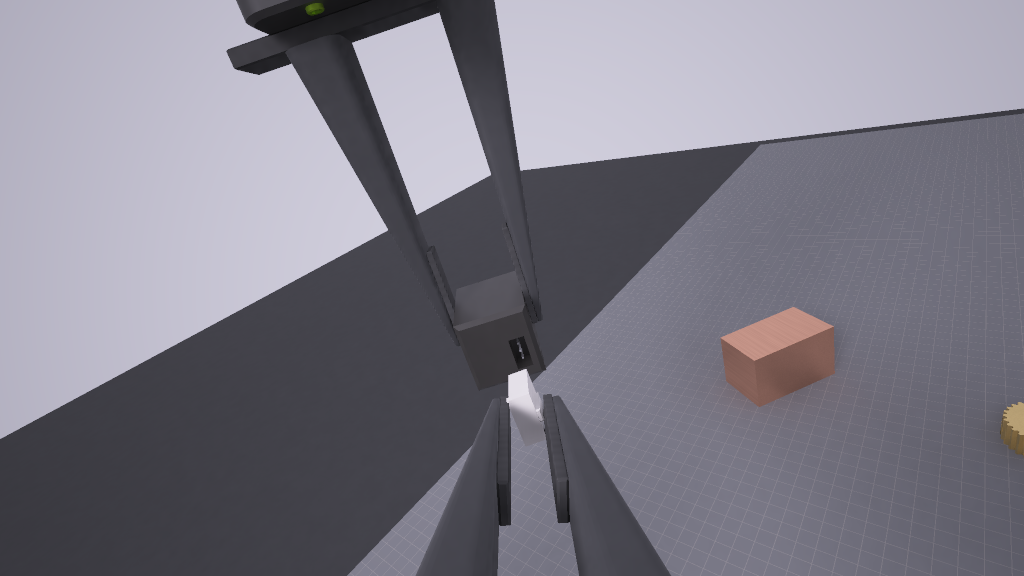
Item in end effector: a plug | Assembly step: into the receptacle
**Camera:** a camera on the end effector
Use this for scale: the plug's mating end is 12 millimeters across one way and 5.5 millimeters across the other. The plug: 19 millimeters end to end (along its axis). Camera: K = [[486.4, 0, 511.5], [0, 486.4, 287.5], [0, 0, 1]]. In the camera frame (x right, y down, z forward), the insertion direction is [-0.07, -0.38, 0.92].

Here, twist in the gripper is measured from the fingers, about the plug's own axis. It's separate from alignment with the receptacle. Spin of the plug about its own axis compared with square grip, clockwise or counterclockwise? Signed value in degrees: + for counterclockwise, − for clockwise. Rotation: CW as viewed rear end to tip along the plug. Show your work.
Across its tip, its midline runs from (516,392) to (533,386)
Square in the fingers, that would run from (515,389) to (534,389)
So it's rolled about 18° counterclockwise
Answer: 18
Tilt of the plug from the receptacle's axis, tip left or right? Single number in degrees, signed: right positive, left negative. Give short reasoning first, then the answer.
Tip at (524,389)
10 mm back along its center line: (526,404)
If it were straight, that would be at (528,410)
The difference has a component of 1.3 px left
At about 3.65 px/mm, that's 1.3 / 3.65 = 0.4 mm
Its rear end leans asin(0.4 / 10) = 2° that way, so its tip points right
Answer: 2
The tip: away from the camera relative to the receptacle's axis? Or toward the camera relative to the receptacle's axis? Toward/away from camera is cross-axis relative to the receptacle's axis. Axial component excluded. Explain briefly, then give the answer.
Tip at (524,389), receptacle at (520,352)
Gap along the axis ≈ 29.4 mm
Pushed straight in, it lands at (517,341)
Its miss has a component of 12.1 px toward the camera
Scale that way ≈ 2.49 px/mm
Offset = 12.1 / 2.49 = 4.9 mm
Answer: toward
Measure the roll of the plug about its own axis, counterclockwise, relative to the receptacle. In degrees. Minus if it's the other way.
4
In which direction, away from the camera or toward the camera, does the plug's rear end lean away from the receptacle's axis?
toward
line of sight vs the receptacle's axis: 30°
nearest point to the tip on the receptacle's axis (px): (529,402)
